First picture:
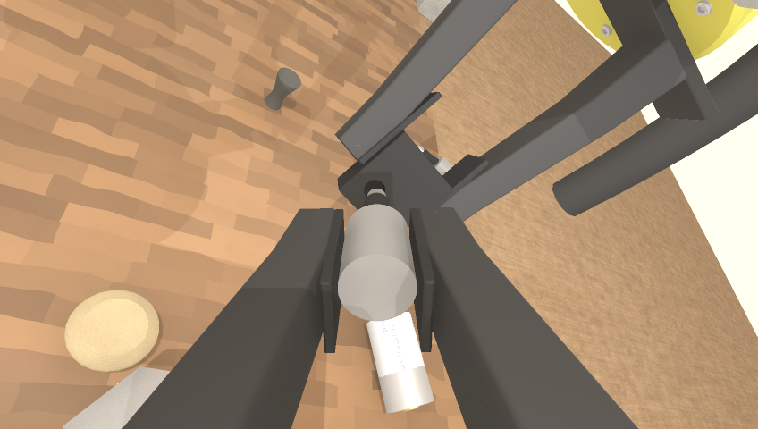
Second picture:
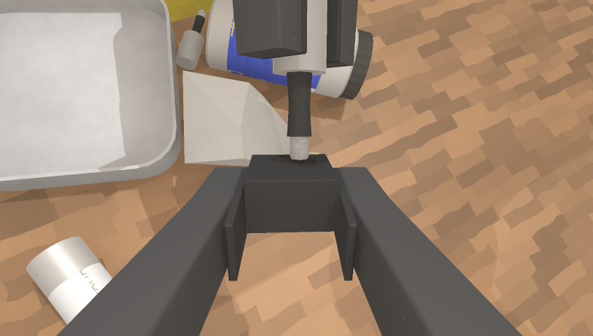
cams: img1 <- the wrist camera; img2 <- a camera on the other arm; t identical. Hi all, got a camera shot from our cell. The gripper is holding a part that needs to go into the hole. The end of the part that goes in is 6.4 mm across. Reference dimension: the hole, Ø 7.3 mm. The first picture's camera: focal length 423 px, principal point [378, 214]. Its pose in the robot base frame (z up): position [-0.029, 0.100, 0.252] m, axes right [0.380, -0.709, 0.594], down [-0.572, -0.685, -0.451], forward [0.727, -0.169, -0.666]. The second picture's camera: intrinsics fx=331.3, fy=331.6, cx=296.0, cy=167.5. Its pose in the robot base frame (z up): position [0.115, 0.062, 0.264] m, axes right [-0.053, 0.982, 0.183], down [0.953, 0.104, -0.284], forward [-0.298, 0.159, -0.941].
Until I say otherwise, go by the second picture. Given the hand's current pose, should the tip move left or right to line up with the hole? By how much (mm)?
2 mm right

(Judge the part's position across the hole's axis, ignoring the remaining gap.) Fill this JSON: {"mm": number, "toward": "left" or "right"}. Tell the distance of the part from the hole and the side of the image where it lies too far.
{"mm": 2, "toward": "left"}

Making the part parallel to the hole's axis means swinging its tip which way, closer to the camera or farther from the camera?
farther

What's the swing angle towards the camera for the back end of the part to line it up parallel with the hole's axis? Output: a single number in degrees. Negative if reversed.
+8
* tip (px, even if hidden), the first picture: [376, 196]
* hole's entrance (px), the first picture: [374, 190]
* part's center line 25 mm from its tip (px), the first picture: [376, 228]
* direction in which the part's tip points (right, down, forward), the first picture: [-0.01, -0.40, 0.92]
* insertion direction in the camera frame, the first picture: [-0.11, -0.33, 0.94]
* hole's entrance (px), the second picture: [304, 160]
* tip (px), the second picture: [299, 158]
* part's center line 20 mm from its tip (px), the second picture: [299, 98]
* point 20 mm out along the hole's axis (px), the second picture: [305, 100]
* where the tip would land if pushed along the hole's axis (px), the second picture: [299, 160]
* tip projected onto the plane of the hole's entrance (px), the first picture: [376, 195]
